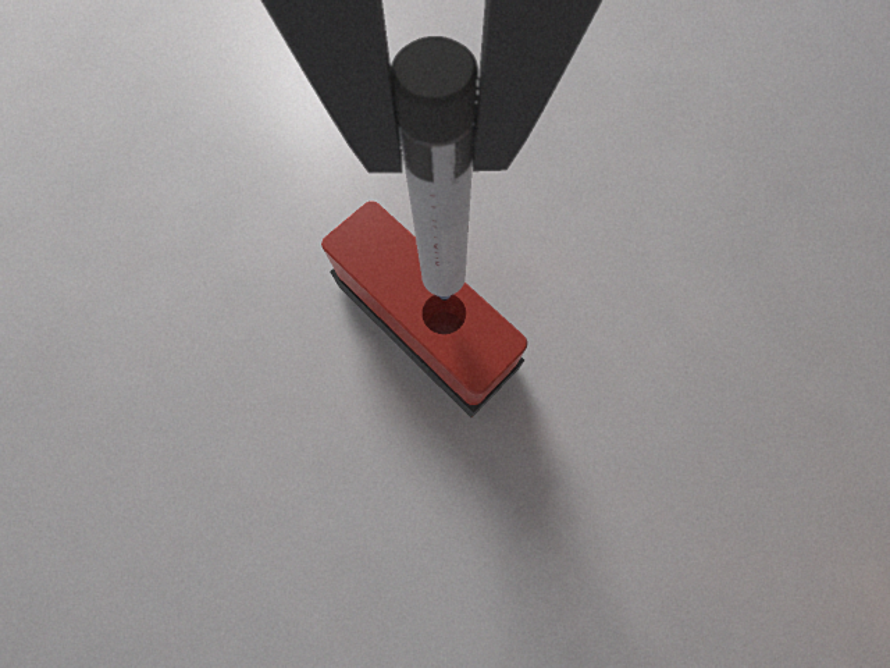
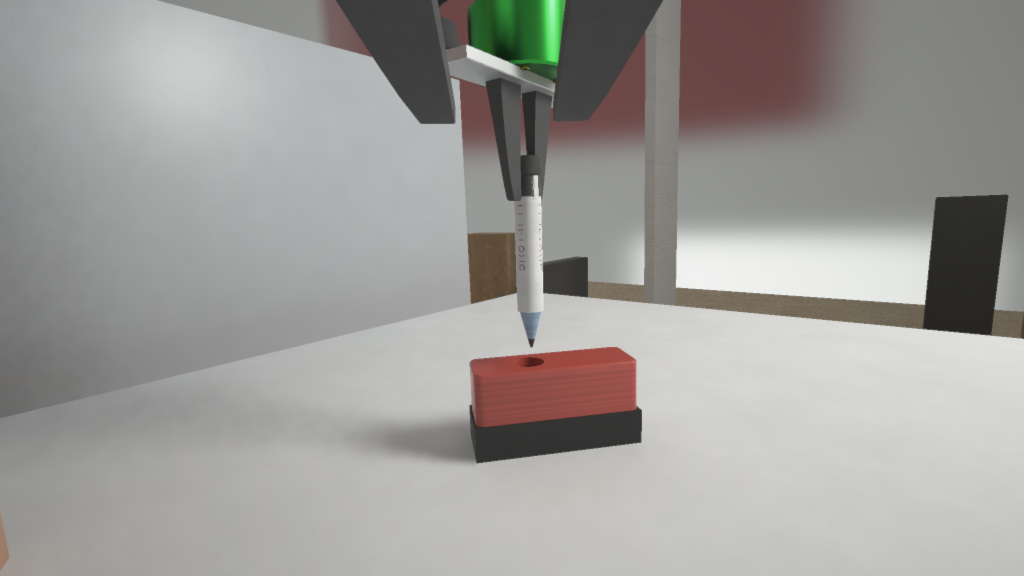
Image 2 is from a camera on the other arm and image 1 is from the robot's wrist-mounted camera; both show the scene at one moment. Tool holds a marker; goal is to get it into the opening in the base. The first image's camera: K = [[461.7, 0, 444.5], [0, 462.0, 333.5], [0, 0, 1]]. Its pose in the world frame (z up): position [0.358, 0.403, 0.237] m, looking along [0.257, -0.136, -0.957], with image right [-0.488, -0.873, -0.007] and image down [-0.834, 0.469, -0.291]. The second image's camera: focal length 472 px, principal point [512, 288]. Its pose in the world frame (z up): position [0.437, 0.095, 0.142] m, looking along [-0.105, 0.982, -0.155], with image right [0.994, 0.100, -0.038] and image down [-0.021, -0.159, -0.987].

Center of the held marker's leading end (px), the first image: [444, 299]
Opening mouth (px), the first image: [444, 313]
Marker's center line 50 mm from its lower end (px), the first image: [442, 239]
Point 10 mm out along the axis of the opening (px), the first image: [443, 304]
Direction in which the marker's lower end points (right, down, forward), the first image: [0.02, 0.29, 0.96]
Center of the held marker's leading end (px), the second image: [531, 347]
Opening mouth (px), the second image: [528, 361]
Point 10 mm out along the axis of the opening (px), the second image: [528, 346]
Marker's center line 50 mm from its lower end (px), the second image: [529, 264]
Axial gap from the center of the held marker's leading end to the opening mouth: 9.8 mm
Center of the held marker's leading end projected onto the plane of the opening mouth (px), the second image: [532, 362]
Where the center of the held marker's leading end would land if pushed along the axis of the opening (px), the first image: [444, 307]
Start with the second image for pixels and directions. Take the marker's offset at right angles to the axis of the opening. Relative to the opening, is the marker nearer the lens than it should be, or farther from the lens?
Nearer
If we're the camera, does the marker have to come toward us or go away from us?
away from us
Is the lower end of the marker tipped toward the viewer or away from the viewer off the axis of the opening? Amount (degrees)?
0 degrees
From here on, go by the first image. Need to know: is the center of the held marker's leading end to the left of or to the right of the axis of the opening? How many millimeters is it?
Right, 0.4 mm
